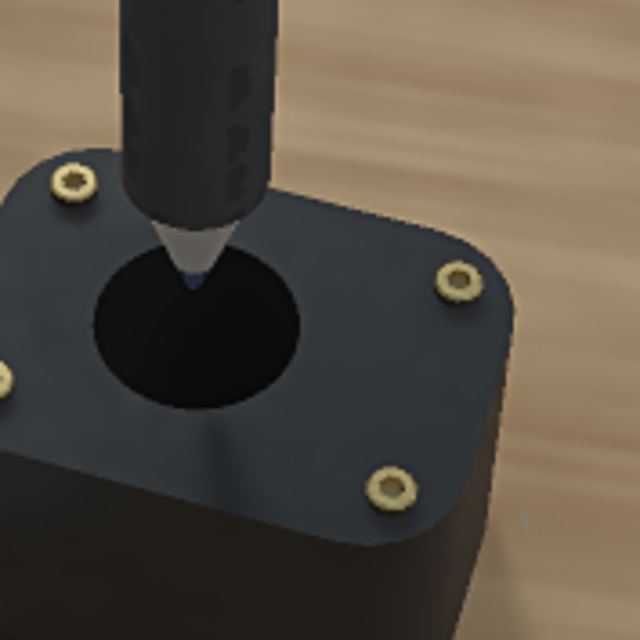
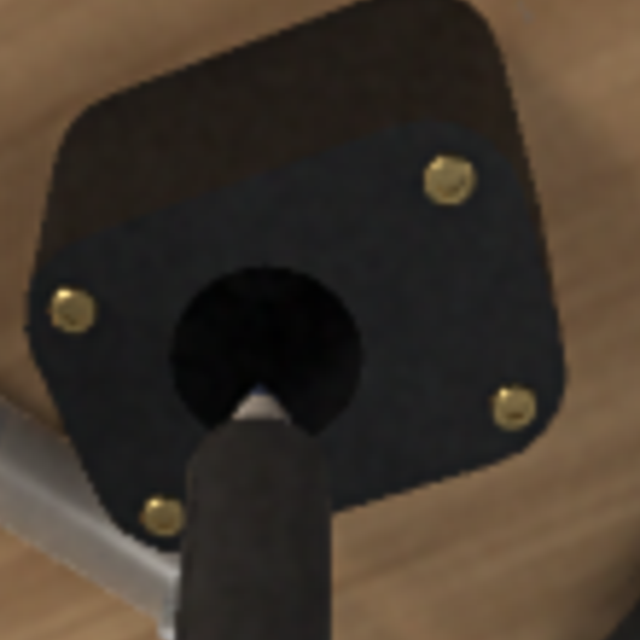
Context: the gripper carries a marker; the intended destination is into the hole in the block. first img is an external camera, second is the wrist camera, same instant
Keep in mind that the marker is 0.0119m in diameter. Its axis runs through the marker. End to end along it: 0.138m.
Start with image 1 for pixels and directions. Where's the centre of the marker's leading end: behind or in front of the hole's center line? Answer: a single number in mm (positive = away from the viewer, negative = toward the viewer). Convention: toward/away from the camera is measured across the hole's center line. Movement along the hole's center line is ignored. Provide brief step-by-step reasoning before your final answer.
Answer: Image 1: leading end at (193, 282), hole at (196, 323)
Image 2: leading end at (261, 392), hole at (266, 360)
Let g be the gap along the axis, d the offset away from image 1's camera, and s the offset to the right in image 1
s ≈ -0.3 mm
In image 1 it looks 3.3 mm out along the axis: 0.59 g + 0.81 d = 3.3
In image 2 it looks 2.7 mm out along the axis: 0.46 g - 0.7 d - 0.54 s = 2.7
Solving: g = 5.6 mm, d = 0.0 mm
So: 0.0
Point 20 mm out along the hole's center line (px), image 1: (200, 174)
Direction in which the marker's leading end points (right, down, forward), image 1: [-0.01, 0.69, 0.73]
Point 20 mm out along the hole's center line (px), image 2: (262, 478)
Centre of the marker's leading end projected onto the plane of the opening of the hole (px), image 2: (262, 361)
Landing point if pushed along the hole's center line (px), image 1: (192, 322)
